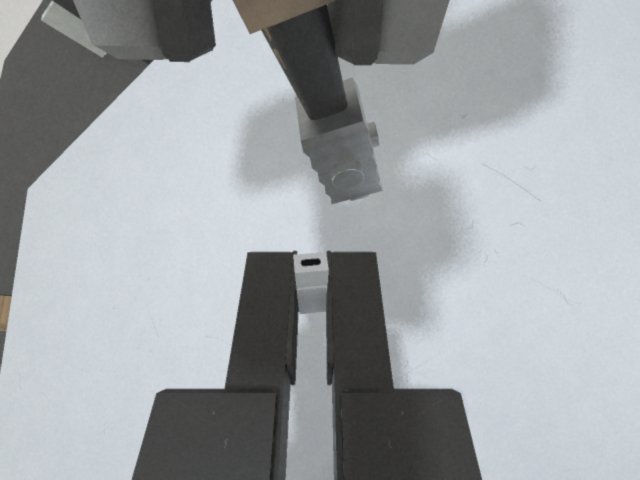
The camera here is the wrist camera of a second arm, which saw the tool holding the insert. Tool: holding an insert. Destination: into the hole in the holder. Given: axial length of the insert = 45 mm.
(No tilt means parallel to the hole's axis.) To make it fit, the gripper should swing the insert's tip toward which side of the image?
Left
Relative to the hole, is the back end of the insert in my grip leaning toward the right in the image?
No
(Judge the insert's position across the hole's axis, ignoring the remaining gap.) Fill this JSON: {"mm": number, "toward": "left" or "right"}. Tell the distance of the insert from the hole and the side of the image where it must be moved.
{"mm": 8.1, "toward": "left"}
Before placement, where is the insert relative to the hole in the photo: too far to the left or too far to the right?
It's too far to the right.
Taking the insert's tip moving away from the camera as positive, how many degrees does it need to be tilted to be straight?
-12°
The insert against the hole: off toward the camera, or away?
away
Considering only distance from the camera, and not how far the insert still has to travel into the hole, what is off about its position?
It is too far from the camera
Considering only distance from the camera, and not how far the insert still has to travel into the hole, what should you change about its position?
Move it closer to the camera
